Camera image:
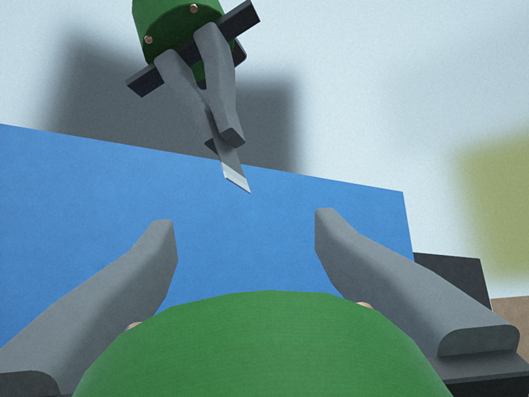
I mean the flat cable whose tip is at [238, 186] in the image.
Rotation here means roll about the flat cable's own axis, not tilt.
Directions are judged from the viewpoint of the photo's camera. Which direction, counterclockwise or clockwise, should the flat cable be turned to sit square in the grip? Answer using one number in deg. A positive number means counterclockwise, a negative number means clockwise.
-5.5

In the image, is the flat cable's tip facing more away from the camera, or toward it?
Toward

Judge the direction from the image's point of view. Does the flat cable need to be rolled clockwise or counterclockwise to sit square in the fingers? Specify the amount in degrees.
Clockwise, 5.5°
